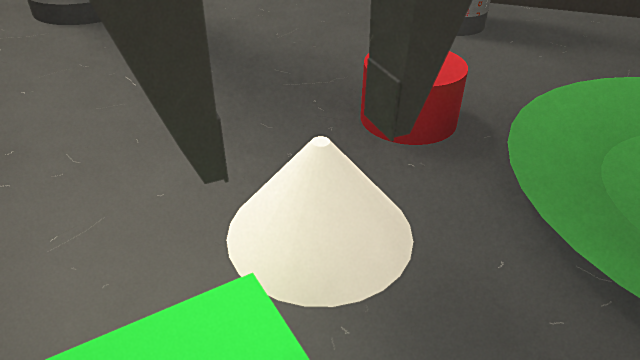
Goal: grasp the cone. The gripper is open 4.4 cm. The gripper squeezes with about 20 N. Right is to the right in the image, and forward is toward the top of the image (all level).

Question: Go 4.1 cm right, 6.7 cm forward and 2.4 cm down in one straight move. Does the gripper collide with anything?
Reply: No.
